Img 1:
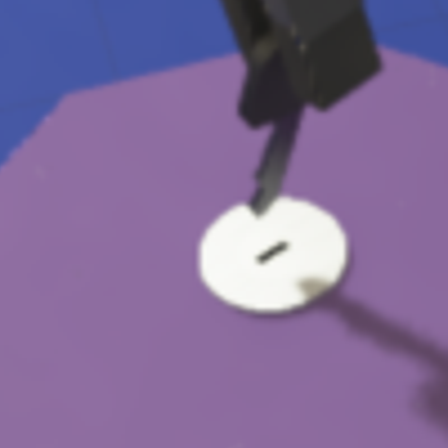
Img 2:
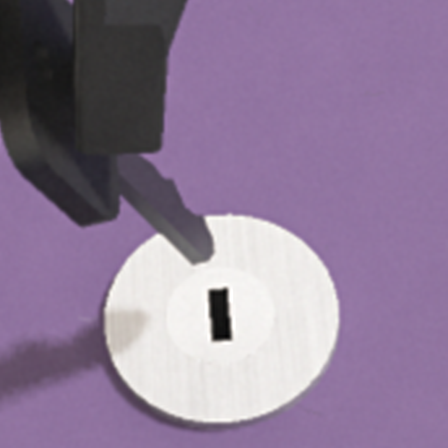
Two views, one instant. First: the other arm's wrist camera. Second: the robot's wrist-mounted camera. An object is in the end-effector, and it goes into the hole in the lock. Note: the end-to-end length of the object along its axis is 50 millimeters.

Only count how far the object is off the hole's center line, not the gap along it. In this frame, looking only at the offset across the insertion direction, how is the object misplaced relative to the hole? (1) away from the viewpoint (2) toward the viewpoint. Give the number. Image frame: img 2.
1
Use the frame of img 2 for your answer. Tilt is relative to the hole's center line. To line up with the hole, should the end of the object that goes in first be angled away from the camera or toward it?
toward
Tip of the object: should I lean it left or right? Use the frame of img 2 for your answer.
Left.
